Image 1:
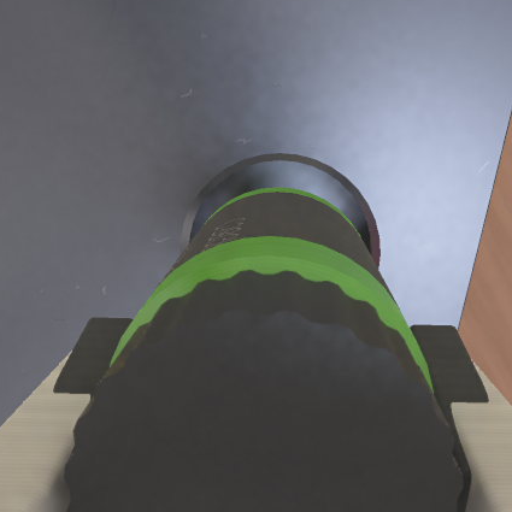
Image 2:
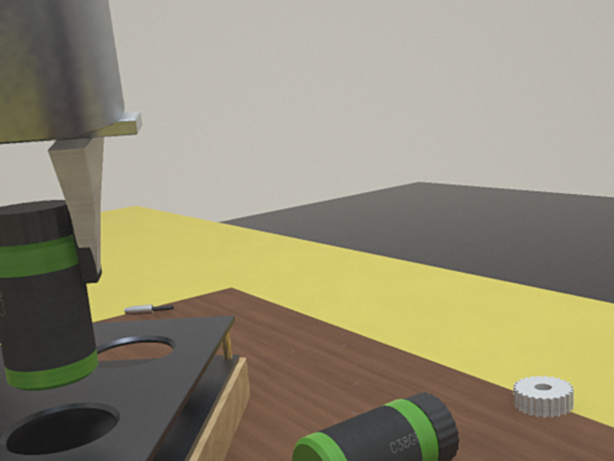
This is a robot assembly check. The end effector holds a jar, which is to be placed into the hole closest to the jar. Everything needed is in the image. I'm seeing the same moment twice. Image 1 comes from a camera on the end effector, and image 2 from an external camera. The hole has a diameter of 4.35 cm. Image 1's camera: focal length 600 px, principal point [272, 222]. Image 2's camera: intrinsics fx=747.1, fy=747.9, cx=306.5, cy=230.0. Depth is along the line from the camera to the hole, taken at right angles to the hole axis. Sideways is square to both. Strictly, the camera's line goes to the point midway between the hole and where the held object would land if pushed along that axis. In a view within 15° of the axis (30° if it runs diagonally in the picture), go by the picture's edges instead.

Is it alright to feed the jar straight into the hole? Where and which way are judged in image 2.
Yes. It's lined up and straight, so guide it straight in.
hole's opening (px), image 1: [279, 253]
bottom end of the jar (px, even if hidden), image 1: [278, 274]
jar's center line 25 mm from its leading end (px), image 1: [275, 318]
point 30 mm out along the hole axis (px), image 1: [277, 293]
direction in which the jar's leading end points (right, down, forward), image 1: [0.03, -0.19, 0.98]
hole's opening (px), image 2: [61, 426]
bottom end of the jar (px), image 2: [54, 375]
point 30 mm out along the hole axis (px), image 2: [50, 357]
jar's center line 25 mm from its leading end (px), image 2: [44, 316]
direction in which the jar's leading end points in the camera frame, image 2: [0.09, 0.98, 0.19]
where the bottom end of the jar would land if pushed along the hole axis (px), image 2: [62, 425]
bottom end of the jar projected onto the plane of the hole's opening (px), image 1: [280, 248]
